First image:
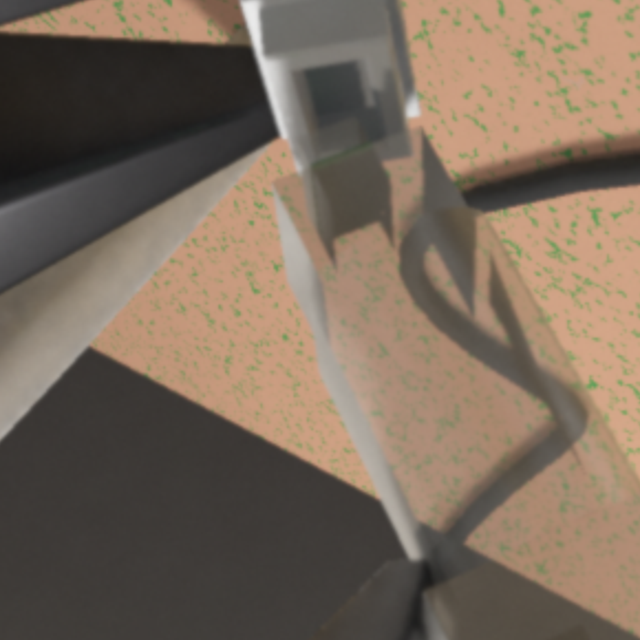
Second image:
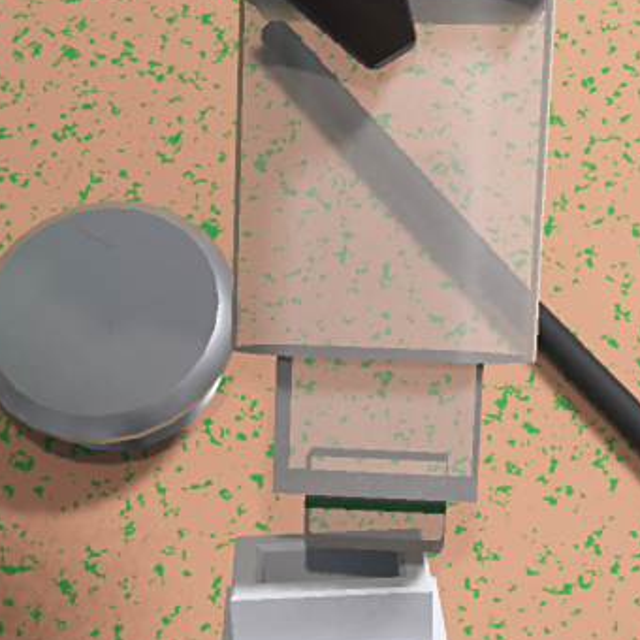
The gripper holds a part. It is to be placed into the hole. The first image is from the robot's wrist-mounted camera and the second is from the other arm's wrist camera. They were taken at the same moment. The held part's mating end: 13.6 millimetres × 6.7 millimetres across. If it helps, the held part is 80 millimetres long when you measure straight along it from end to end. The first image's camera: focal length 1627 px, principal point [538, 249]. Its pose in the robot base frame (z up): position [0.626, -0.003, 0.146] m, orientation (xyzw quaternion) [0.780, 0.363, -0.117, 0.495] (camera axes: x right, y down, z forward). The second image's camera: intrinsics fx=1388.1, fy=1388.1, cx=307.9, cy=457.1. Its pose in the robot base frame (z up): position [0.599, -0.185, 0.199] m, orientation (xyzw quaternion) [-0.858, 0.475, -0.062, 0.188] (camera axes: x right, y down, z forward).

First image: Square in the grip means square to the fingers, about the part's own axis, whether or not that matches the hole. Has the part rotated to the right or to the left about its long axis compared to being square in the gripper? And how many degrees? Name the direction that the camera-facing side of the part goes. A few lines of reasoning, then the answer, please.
Across its leading end, its midline runs from [301, 174] to [356, 153]
Square in the fingers, that would run from [302, 176] to [356, 151]
So it's rolled about 7° to the right
=> 7° right
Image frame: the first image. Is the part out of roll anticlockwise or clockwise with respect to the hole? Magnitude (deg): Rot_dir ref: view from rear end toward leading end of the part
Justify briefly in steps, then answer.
Across its leading end, its midline runs from [301, 174] to [356, 153]
Matched to the hole, that would run from [302, 175] to [356, 151]
So it's rolled about 5° clockwise
=> 5° clockwise
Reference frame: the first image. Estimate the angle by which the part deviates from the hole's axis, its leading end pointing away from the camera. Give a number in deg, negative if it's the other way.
-3
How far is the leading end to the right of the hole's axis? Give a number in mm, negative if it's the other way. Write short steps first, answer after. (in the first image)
Leading end at [329, 163], hole at [342, 111]
Gap along the axis ≈ 3.0 mm
Pushed straight in, it lands at [326, 142]
Its miss has a component of 19.2 px to the left
Scale that way ≈ 9.49 px/mm
Offset = 19.2 / 9.49 = 2.0 mm
=> -2.0
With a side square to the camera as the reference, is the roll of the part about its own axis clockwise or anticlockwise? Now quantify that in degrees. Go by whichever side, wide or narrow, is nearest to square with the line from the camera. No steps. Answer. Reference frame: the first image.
12° clockwise
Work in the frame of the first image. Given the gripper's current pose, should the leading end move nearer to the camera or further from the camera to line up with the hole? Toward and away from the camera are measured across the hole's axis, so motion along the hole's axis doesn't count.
nearer
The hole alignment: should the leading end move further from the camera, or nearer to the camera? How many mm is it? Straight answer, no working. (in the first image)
4.7 mm nearer
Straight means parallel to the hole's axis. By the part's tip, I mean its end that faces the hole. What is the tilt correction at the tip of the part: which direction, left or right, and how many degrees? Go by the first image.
Right, 17°
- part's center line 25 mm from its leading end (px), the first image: [428, 350]
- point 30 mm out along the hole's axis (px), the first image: [373, 352]
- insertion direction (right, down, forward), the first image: [-0.17, -0.81, 0.56]
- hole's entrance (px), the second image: [329, 560]
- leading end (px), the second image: [374, 543]
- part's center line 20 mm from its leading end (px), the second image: [382, 342]
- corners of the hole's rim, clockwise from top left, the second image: [262, 546], [395, 540], [400, 573], [260, 580]
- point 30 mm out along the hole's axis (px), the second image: [316, 277]
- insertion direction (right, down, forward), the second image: [0.05, 0.90, 0.42]
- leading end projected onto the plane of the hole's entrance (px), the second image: [375, 569]
